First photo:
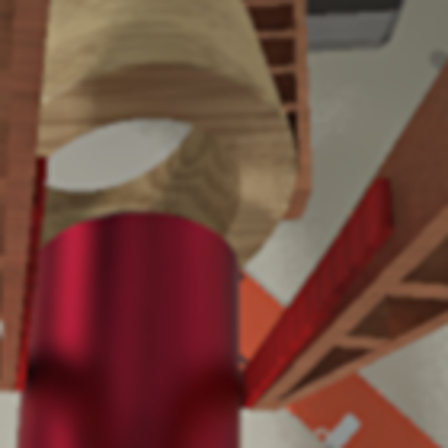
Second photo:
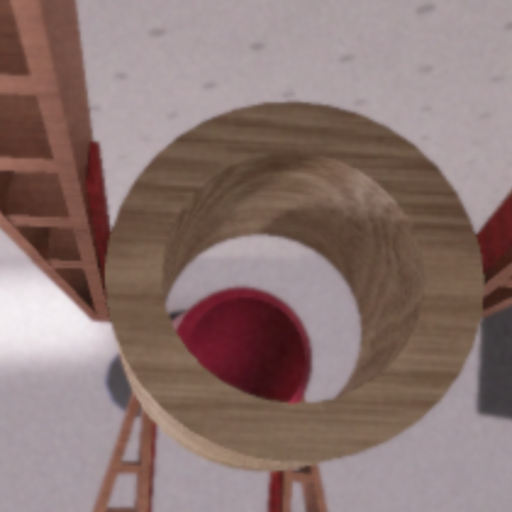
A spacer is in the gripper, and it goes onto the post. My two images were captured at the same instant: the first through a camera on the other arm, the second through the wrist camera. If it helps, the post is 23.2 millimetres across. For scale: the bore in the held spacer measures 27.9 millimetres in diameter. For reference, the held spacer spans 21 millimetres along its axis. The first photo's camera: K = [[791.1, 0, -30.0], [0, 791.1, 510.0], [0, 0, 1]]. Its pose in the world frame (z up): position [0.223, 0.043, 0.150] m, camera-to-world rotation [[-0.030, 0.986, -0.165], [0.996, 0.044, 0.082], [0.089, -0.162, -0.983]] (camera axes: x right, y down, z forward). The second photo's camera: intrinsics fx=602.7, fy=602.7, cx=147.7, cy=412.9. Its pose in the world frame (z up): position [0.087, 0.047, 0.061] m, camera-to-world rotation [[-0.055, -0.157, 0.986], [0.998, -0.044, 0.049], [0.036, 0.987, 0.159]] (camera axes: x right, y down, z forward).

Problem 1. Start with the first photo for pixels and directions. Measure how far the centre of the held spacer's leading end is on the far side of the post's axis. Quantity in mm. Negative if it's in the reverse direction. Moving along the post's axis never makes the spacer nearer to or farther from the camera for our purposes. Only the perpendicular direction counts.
4
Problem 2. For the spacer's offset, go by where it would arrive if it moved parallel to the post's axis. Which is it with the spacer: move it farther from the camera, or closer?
Move it closer to the camera, 4 mm.
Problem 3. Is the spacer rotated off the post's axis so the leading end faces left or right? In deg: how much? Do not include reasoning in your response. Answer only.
10° right
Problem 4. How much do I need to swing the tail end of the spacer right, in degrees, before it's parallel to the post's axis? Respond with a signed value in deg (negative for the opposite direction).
10
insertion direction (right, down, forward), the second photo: [-0.12, -0.03, 0.99]
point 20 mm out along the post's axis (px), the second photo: (292, 350)
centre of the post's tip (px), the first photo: (131, 264)
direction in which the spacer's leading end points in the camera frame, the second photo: [0.02, 0.14, 0.99]
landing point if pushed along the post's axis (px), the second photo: (244, 335)
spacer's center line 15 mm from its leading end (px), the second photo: (281, 292)
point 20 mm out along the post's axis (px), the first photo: (136, 121)
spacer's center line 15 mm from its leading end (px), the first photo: (106, 136)
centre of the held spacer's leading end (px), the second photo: (261, 329)
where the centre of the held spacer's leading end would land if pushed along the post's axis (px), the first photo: (121, 282)
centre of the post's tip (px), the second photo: (246, 359)
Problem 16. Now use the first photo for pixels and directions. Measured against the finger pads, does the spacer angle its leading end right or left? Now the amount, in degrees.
0°
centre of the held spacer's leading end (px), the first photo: (123, 221)
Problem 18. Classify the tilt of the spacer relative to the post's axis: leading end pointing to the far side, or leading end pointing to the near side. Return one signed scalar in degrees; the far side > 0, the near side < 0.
-8
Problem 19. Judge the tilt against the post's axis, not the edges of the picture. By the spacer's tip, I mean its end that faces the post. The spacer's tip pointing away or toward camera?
toward
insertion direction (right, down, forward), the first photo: [-0.09, 0.95, -0.29]
